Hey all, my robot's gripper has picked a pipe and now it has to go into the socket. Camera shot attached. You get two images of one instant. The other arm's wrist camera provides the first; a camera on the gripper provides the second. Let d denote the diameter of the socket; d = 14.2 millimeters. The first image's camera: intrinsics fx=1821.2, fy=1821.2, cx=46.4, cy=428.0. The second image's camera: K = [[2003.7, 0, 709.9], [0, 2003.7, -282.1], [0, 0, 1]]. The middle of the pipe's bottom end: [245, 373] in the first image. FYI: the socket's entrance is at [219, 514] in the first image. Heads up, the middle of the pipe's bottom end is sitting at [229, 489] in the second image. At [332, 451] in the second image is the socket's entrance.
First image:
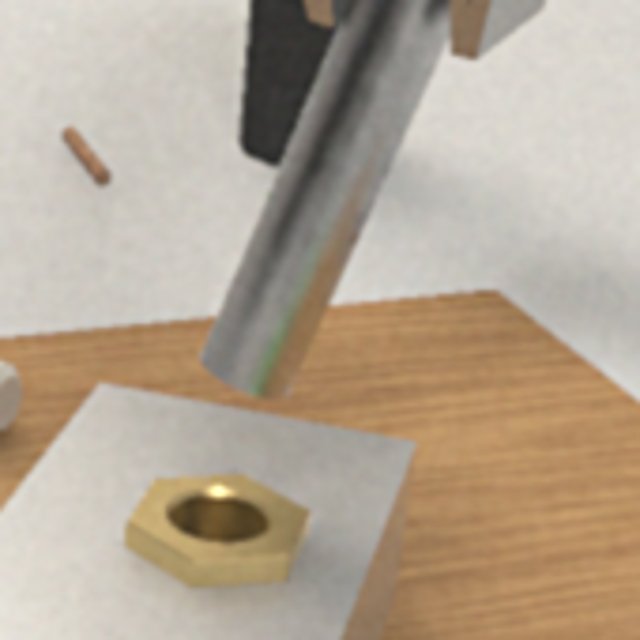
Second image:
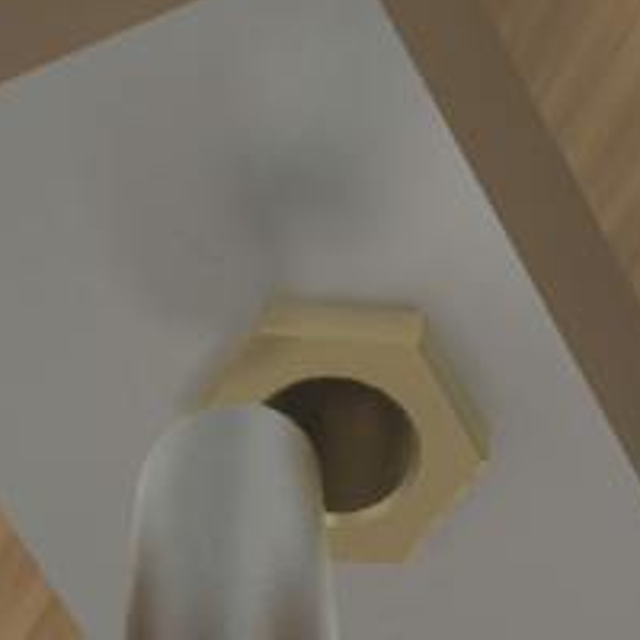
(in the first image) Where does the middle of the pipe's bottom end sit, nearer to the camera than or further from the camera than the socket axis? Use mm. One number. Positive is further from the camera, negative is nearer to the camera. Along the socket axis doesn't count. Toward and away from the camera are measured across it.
10.9
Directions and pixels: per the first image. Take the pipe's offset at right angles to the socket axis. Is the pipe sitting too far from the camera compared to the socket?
Yes
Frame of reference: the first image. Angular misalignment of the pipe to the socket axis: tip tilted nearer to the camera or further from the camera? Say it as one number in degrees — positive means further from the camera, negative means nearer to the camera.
-4
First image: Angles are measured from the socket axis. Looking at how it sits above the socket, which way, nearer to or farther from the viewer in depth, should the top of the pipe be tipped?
Toward the viewer
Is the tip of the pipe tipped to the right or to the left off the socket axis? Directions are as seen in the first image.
left
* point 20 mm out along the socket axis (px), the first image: [230, 389]
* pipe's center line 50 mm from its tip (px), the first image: [387, 47]
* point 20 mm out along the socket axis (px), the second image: [295, 617]
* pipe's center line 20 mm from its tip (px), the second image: [230, 618]
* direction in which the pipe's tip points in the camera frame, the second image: [-0.23, -0.07, 0.97]
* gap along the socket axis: 17.3 mm
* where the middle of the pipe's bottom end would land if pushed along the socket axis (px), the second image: [268, 355]
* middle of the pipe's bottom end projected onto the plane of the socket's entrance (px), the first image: [235, 479]
